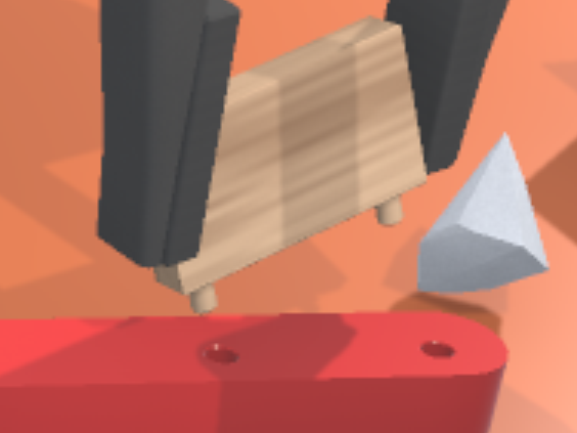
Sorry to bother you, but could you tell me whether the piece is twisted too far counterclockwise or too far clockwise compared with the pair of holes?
Counterclockwise
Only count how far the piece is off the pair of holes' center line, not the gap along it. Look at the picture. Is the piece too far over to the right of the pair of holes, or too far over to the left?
left
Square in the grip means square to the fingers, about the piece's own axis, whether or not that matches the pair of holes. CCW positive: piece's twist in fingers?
-11°
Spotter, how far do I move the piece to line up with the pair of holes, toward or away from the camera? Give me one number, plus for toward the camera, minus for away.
+17.4 mm
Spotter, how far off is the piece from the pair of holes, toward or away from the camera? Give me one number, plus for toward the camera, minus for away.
-17.4 mm
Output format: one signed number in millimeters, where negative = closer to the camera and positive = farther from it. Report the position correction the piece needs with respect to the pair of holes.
-17.4
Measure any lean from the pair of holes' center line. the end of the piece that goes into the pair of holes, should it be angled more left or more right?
left
